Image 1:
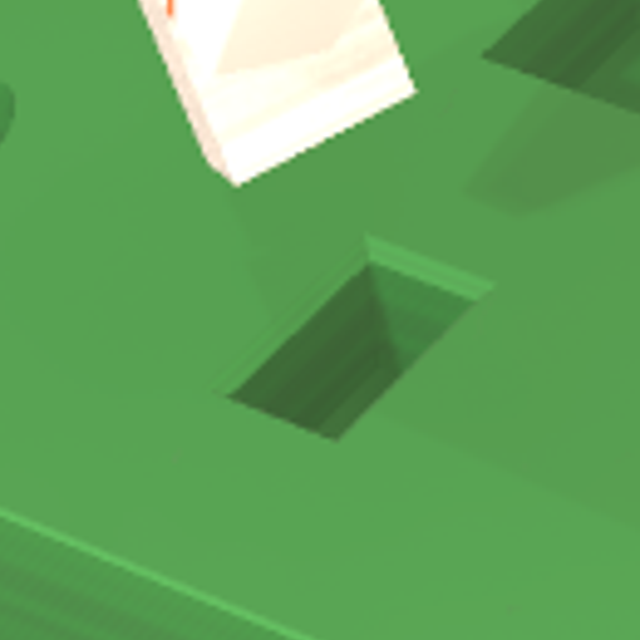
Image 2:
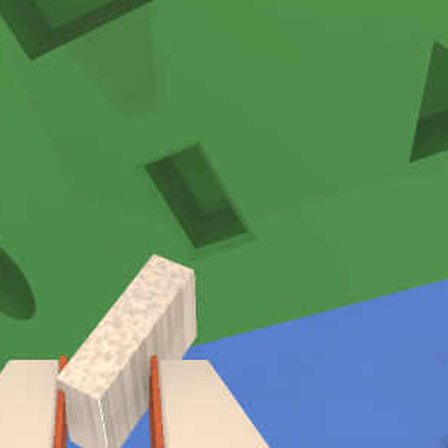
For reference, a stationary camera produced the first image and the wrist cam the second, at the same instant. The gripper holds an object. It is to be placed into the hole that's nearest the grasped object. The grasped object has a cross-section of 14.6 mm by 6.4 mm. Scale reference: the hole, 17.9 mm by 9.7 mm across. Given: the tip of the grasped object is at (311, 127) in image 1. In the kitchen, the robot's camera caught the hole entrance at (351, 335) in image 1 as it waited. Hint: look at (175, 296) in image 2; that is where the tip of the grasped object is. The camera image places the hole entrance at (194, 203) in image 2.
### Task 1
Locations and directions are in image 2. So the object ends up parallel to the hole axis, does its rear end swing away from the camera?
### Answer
No
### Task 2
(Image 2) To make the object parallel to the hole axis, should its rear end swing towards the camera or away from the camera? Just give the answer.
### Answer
Towards
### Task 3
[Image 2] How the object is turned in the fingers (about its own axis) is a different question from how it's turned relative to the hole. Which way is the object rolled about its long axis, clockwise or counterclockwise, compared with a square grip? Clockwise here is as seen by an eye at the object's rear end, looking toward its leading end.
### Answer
Counterclockwise
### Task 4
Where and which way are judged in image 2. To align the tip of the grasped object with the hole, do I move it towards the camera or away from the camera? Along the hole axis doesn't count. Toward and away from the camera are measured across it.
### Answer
Towards
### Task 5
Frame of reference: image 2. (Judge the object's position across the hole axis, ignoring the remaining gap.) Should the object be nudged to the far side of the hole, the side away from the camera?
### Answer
No
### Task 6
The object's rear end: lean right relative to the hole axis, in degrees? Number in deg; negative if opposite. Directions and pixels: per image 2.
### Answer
-17
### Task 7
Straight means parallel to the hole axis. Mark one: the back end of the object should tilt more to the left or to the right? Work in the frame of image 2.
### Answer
right
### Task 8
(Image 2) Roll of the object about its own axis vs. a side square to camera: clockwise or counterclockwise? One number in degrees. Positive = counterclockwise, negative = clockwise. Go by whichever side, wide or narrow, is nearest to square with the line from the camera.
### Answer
+24
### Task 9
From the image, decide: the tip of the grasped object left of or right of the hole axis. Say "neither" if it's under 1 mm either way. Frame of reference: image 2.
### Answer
Right
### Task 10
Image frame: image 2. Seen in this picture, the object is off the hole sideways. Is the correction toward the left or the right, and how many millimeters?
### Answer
Toward the left, 1 mm
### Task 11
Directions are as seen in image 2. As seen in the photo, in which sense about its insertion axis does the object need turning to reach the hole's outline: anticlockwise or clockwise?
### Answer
anticlockwise
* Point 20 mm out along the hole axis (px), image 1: (331, 122)
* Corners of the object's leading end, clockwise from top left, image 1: (207, 162), (385, 70), (415, 92), (236, 186)
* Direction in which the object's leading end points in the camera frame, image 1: [0.31, 0.89, 0.32]
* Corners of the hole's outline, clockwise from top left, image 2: (141, 170), (194, 149), (246, 236), (193, 253)
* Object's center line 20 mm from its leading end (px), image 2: (99, 400)
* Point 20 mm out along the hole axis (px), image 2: (171, 281)
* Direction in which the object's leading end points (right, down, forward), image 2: [0.54, -0.62, 0.57]
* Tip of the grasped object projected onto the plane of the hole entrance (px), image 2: (199, 213)
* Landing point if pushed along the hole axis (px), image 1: (333, 350)
